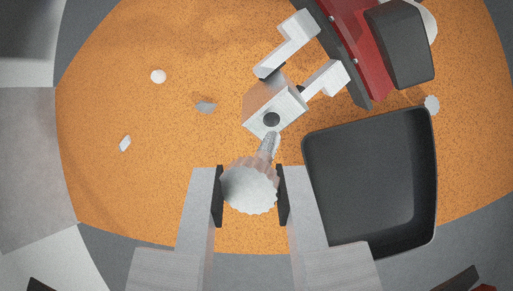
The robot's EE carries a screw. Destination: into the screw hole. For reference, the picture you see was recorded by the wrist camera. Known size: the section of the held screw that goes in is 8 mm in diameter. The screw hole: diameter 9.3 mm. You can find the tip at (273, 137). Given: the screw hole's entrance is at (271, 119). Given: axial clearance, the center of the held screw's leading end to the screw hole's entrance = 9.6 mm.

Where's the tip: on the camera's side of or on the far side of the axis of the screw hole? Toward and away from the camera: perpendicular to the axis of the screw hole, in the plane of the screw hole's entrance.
Far side
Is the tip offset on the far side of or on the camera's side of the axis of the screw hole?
Far side
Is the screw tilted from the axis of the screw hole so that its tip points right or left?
Right
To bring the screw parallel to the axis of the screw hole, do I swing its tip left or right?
Left
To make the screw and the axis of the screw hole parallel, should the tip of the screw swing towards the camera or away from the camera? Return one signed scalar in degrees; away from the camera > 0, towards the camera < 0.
-15.9
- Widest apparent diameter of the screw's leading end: 15 px
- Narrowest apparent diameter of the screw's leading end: 14 px
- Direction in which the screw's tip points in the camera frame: [0.26, -0.41, 0.87]
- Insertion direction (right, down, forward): [-0.04, -0.61, 0.79]
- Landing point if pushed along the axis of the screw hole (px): (271, 127)
